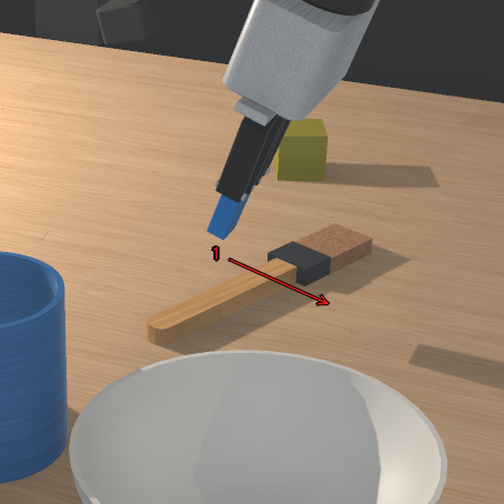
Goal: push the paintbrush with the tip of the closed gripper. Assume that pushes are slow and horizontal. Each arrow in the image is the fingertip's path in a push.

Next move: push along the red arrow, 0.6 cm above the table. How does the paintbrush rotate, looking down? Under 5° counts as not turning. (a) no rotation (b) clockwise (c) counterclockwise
c
